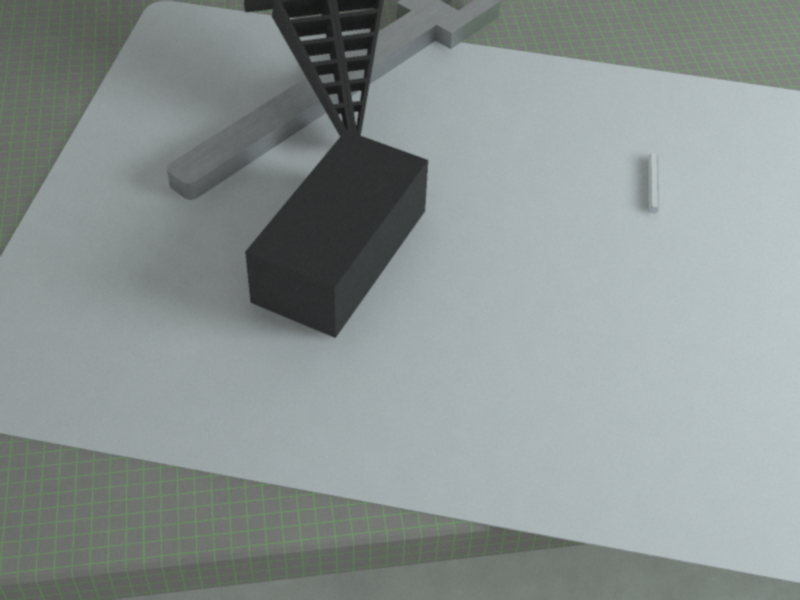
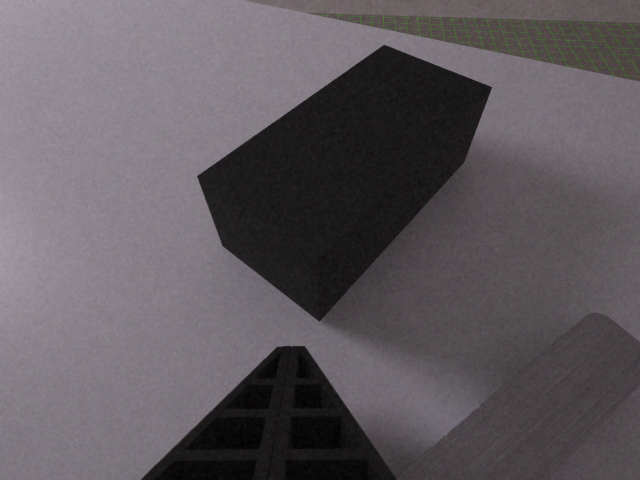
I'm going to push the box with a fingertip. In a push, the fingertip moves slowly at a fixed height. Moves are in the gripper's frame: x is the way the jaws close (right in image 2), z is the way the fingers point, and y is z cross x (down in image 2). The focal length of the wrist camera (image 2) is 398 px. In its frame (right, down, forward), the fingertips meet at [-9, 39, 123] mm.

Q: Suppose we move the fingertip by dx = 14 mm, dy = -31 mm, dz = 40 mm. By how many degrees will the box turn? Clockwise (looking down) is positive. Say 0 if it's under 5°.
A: 0

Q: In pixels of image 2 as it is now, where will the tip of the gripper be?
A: [333, 234]

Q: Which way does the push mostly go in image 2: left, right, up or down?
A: up
